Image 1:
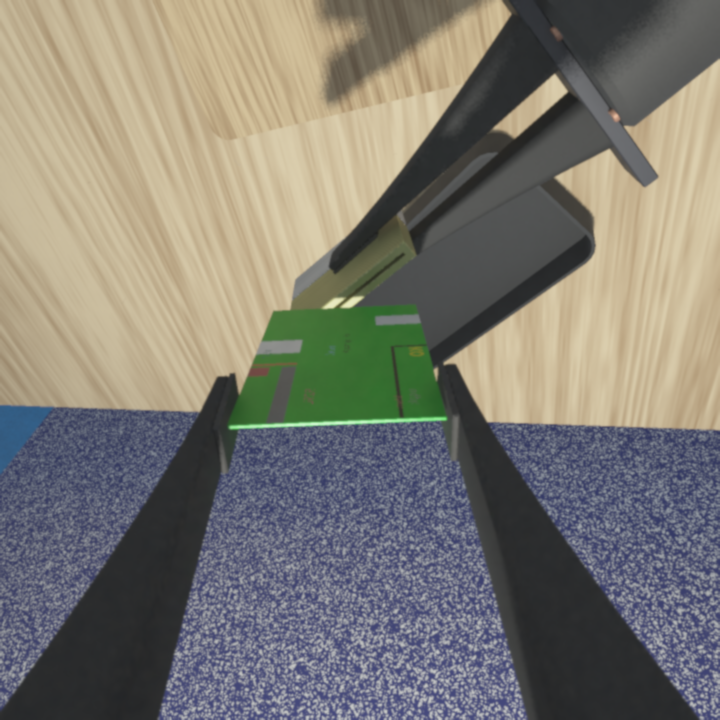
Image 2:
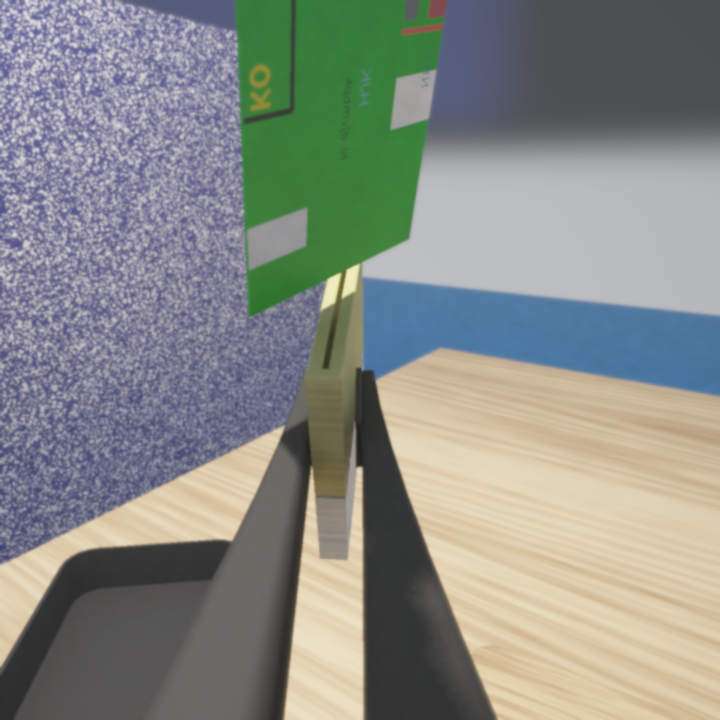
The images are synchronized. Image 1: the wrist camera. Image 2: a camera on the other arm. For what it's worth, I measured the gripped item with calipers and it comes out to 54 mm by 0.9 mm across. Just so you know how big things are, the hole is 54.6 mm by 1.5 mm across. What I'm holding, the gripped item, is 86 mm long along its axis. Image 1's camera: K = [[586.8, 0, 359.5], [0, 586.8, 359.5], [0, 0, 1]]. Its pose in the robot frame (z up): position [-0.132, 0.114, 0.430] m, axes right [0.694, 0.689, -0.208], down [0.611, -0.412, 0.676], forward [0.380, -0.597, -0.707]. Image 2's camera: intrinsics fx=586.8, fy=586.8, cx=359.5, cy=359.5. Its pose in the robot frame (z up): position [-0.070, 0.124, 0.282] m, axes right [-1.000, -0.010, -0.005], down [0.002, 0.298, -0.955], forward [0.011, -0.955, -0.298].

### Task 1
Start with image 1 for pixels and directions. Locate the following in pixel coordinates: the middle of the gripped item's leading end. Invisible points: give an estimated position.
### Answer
(344, 308)
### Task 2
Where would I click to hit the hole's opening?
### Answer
(348, 298)
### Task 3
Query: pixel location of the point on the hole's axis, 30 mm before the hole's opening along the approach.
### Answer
(350, 334)
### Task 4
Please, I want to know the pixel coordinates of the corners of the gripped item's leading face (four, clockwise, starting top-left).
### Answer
(277, 310), (411, 304), (411, 306), (277, 312)
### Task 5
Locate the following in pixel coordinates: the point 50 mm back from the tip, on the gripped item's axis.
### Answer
(340, 362)
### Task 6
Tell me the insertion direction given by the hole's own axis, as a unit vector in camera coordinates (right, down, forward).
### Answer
[-0.03, -0.50, 0.86]
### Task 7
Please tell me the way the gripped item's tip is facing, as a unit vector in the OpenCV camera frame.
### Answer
[0.00, -0.41, 0.91]
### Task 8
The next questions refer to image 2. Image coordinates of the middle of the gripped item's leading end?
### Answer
(338, 273)
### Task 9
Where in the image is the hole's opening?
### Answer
(338, 299)
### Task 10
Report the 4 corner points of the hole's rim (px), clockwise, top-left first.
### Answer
(345, 250), (350, 250), (329, 365), (321, 365)
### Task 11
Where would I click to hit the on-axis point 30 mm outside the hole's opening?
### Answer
(334, 175)
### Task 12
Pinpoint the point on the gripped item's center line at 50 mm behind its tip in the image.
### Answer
(355, 39)
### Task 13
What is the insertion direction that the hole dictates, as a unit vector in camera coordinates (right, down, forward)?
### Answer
[0.01, 0.80, 0.60]
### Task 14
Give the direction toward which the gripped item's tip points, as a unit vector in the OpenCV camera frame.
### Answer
[-0.09, 0.77, 0.64]
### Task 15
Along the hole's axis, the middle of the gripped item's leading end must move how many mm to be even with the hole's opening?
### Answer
5.6 mm
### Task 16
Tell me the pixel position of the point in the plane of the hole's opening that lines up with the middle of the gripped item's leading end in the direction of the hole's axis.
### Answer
(338, 294)
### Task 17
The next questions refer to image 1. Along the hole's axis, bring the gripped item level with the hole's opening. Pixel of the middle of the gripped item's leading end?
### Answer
(344, 302)
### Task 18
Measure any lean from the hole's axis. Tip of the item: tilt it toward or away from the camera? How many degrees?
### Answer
Toward, 6.1°
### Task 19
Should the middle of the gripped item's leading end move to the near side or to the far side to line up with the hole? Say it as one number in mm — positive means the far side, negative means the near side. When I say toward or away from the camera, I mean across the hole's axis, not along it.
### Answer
-1.7
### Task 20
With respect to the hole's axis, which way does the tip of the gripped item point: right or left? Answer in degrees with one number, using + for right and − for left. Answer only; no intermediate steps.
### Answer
1.6
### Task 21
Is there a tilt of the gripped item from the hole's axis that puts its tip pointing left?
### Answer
no
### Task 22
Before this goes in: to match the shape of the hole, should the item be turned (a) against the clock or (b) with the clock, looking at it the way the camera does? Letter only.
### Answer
a
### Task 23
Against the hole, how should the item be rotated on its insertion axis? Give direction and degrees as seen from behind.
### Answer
Anticlockwise 37.8°
